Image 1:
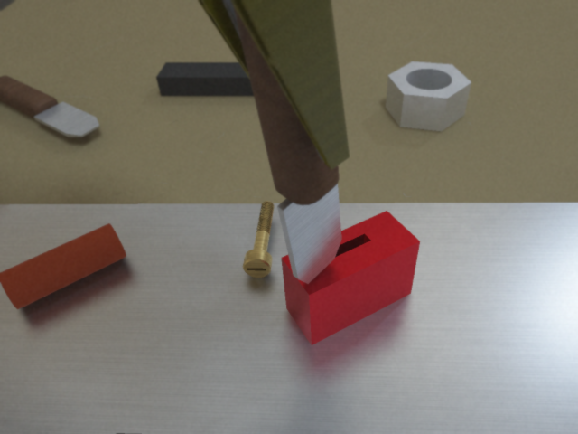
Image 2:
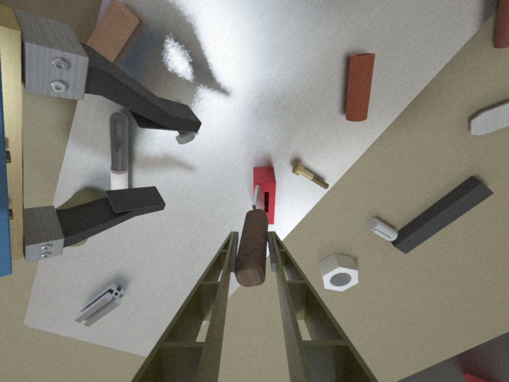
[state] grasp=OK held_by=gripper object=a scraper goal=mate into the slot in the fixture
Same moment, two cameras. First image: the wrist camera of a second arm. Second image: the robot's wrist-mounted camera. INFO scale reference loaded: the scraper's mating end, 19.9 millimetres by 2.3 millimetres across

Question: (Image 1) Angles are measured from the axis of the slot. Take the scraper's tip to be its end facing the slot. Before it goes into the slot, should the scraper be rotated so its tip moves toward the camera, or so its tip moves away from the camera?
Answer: It should be rotated so its tip moves toward the camera.
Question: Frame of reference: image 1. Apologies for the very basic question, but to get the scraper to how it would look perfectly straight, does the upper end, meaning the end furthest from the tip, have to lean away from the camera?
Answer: Yes
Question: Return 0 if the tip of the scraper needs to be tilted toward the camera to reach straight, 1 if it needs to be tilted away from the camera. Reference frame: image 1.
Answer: 0
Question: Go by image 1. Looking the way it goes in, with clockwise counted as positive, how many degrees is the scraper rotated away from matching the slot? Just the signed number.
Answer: -15.0
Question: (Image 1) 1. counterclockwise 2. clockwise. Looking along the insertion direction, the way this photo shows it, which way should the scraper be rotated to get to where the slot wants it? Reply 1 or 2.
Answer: 2
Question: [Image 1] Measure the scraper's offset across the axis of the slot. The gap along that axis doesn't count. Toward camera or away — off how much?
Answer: 10.6 mm toward the camera.
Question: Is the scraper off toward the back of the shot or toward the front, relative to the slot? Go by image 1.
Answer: Toward the front
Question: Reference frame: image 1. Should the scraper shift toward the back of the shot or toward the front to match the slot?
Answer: Toward the back
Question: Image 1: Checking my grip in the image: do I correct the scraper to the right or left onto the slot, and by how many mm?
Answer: Right, 7.3 mm
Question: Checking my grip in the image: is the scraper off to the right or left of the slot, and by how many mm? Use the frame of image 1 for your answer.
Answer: Left, 7.3 mm
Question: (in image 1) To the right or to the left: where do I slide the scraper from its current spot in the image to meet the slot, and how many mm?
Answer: To the right, 7.3 mm
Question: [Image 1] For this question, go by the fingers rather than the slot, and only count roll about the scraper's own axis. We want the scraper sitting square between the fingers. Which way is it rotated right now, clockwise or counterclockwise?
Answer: Right now it's rotated counterclockwise, by 14.7°.
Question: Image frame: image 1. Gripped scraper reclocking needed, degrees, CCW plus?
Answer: -14.7°
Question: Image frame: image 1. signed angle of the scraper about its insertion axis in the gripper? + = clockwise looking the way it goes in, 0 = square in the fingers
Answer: -14.7°
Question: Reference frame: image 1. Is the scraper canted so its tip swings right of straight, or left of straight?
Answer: Right
